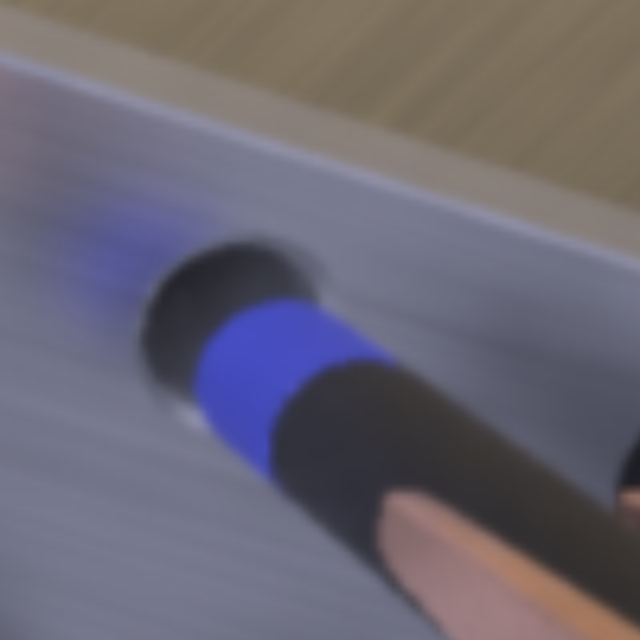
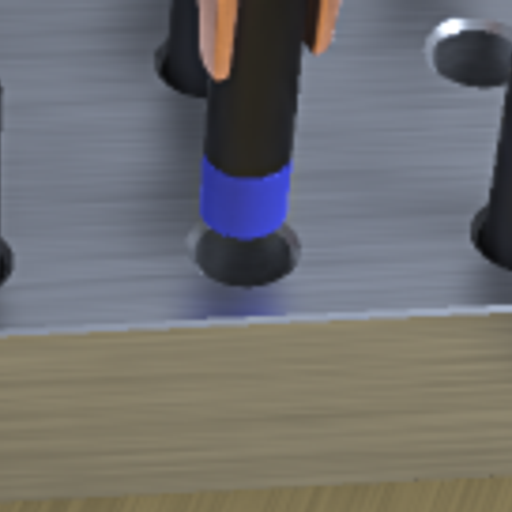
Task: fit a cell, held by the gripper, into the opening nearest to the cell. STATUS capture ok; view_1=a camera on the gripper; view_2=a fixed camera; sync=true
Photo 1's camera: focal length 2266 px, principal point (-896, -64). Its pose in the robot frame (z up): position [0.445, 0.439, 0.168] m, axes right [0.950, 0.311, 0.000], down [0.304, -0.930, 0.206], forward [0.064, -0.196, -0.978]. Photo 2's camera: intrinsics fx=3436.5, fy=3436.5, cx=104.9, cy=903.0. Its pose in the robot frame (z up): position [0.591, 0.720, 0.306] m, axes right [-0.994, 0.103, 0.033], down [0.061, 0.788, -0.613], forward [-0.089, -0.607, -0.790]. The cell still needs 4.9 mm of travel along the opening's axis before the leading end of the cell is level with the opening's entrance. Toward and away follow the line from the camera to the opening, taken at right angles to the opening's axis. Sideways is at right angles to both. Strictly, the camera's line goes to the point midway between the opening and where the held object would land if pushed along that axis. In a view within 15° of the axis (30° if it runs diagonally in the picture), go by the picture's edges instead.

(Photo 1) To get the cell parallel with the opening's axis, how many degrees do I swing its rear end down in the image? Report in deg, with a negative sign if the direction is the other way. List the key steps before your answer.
Tip at (276, 377)
10 mm back along its center line: (362, 444)
If it were straight, that would be at (362, 444)
The difference has a component of 0.0 px down in the image
At about 17.26 px/mm, that's 0.0 / 17.26 = 0.0 mm
Its rear end leans asin(0.0 / 10) = 0° that way
Answer: 0

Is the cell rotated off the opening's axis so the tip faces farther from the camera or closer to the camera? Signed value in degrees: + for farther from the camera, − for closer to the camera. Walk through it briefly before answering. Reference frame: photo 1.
If it were straight, the cell would be seen about 35° from end-on
It's seen about 35° from end-on
Its rear end leans 35 - 35 = 0°
Answer: 0
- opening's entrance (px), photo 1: (239, 334)
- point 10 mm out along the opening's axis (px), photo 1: (319, 396)
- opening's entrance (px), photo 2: (243, 247)
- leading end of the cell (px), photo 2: (242, 211)
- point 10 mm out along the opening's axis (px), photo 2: (248, 183)
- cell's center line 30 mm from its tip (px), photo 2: (260, 5)
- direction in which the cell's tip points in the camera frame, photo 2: [-0.03, 0.61, 0.79]
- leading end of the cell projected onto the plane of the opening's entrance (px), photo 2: (240, 243)
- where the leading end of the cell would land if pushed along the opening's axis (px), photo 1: (238, 347)

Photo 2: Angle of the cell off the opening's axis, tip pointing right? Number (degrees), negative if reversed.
0
